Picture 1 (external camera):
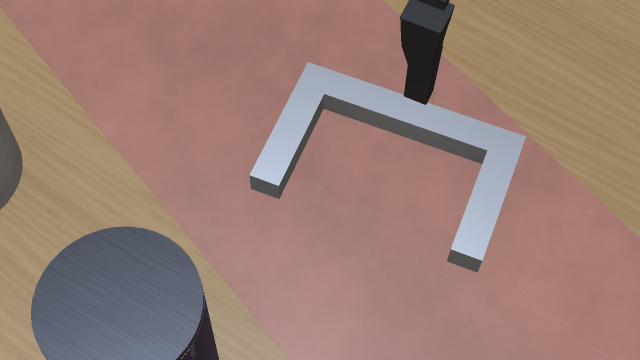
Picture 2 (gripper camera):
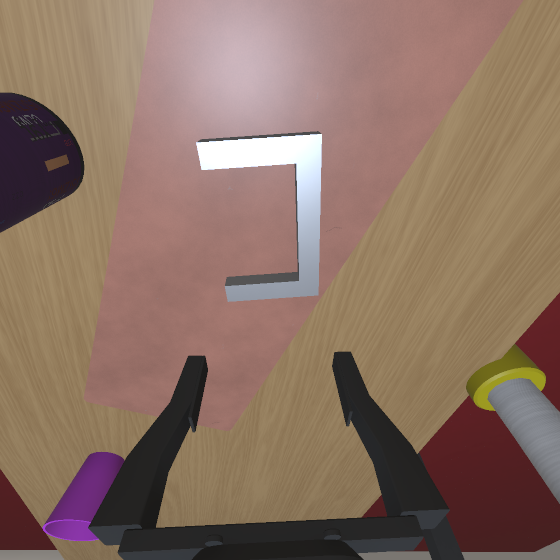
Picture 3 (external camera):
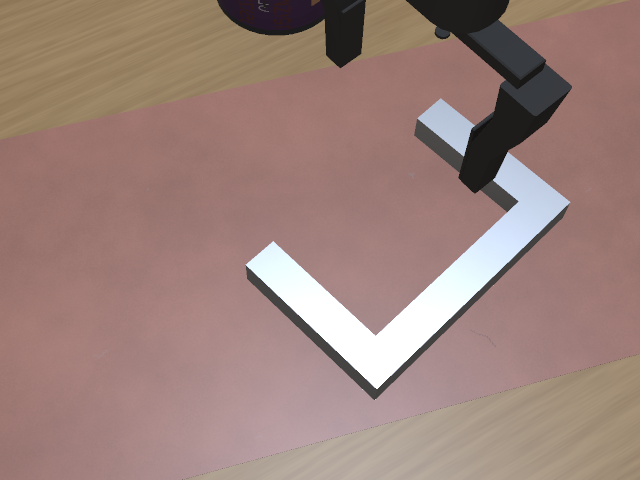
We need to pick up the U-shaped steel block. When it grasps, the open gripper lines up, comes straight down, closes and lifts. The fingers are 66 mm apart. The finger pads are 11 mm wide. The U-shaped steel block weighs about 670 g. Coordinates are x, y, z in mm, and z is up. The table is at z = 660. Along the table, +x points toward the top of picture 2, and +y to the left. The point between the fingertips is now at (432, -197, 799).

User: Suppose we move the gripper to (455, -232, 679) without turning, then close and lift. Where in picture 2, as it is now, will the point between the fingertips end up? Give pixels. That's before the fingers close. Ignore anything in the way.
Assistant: (309, 227)

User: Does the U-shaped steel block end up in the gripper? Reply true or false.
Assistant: false

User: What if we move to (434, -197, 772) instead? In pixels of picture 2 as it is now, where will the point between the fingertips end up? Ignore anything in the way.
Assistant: (269, 323)

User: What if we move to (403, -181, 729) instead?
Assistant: (249, 316)

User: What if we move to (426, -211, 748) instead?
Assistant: (289, 307)

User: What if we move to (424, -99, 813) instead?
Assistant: (68, 401)
